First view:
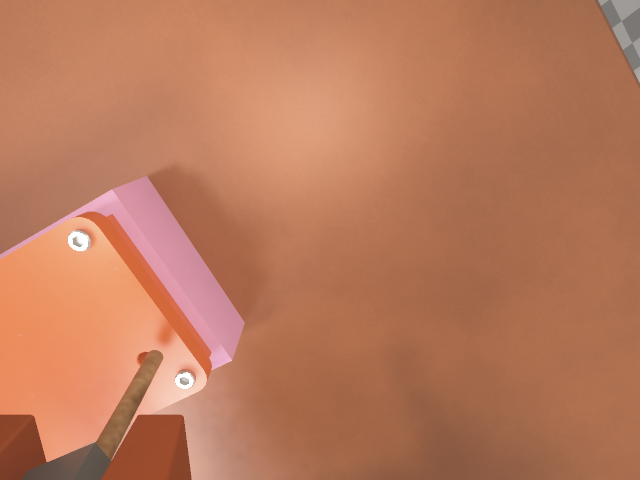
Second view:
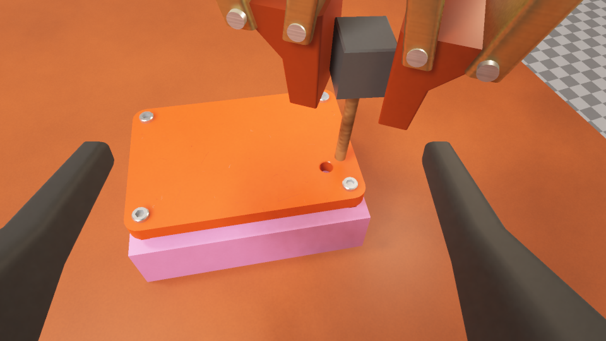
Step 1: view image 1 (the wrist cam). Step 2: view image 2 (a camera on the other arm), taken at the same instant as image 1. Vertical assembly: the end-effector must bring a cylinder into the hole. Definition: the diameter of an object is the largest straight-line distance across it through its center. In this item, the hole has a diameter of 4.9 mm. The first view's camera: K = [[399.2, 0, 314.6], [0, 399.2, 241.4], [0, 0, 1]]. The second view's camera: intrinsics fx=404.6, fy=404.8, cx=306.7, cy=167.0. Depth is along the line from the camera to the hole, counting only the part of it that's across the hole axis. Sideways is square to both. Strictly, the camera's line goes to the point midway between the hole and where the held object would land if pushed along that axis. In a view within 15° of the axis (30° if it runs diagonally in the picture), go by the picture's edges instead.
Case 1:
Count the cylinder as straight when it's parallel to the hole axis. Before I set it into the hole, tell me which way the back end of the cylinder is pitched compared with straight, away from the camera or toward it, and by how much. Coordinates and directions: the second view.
Toward the camera by 2°
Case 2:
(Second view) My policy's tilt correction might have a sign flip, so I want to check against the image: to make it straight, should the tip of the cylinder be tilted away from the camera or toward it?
The tip should be tilted toward the camera.
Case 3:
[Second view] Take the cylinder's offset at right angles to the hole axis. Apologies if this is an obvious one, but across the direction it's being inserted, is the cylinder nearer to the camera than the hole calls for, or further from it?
further
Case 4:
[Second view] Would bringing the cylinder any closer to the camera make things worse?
No
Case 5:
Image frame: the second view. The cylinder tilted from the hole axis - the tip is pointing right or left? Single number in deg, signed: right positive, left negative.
-2
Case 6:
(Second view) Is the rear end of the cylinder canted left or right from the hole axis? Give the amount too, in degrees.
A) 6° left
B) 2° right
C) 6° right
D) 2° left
B
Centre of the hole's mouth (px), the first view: (146, 360)
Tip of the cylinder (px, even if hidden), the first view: (155, 355)
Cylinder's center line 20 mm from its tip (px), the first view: (124, 412)
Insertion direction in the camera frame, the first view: [0.00, -0.31, 0.95]
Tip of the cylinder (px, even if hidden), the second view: (339, 157)
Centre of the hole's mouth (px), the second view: (326, 166)
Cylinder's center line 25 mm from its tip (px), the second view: (350, 109)
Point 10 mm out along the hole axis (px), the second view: (328, 149)
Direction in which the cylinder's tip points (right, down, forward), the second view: [-0.06, 0.58, 0.81]
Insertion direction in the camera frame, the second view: [-0.03, 0.61, 0.79]
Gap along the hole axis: 3 mm
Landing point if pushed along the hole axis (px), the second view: (339, 162)
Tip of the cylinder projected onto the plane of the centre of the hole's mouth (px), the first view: (159, 349)
